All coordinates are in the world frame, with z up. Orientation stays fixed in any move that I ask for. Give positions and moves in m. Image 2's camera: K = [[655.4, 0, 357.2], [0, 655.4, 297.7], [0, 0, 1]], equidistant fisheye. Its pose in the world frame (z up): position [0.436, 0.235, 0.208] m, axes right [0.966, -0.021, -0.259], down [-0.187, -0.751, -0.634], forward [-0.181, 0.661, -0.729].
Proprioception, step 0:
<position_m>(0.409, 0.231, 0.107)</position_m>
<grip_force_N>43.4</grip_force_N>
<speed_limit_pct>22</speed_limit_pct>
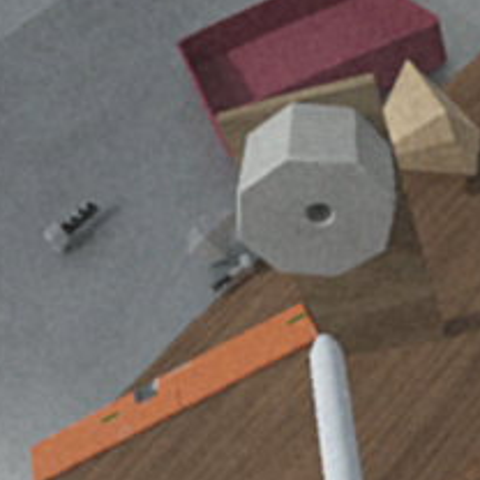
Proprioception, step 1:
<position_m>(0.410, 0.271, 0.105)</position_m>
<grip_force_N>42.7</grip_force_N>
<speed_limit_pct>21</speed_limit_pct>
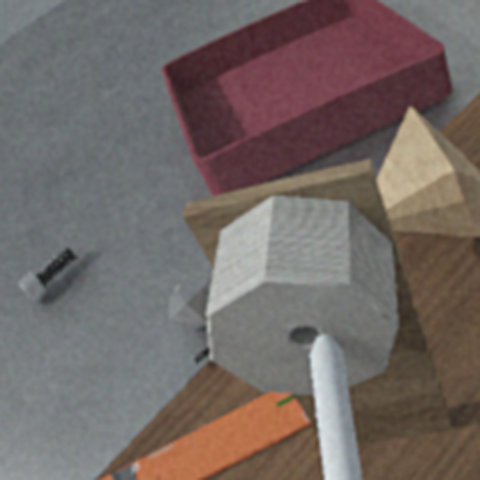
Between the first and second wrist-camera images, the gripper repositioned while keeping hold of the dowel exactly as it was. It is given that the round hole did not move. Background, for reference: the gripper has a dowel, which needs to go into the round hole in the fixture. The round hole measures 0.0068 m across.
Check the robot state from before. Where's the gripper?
(0.410, 0.271, 0.105)
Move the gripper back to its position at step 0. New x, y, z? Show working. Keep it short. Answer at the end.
Now at (0.410, 0.271, 0.105)
Move by (-0.001, -0.040, 0.002)
x: 0.410 - 0.001 = 0.409
y: 0.271 - 0.040 = 0.231
z: 0.105 + 0.002 = 0.107
Answer: (0.409, 0.231, 0.107)
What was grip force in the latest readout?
42.7 N
